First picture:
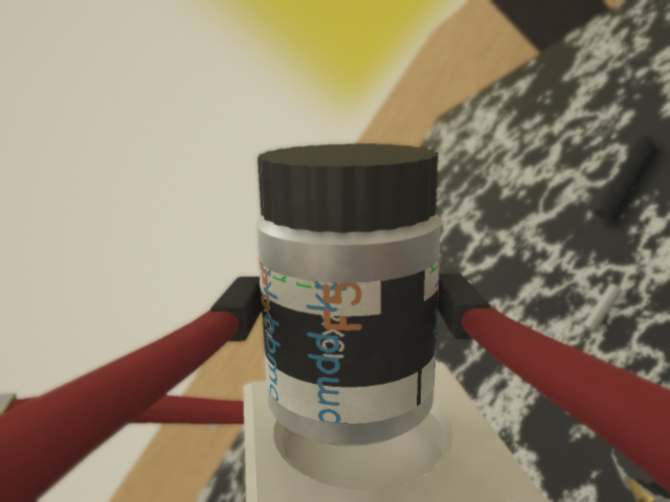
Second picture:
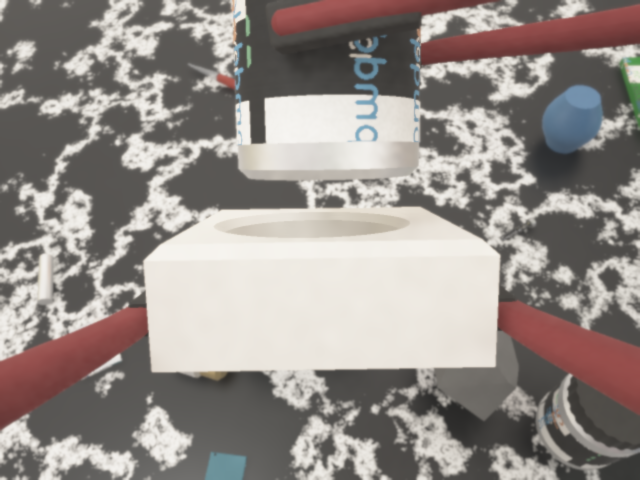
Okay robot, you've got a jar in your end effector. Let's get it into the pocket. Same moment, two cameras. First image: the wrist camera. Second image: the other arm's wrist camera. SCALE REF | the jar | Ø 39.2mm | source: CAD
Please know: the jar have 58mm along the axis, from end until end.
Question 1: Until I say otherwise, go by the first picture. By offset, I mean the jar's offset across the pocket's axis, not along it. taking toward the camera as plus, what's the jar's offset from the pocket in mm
+4.6 mm
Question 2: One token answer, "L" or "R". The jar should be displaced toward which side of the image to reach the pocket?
R
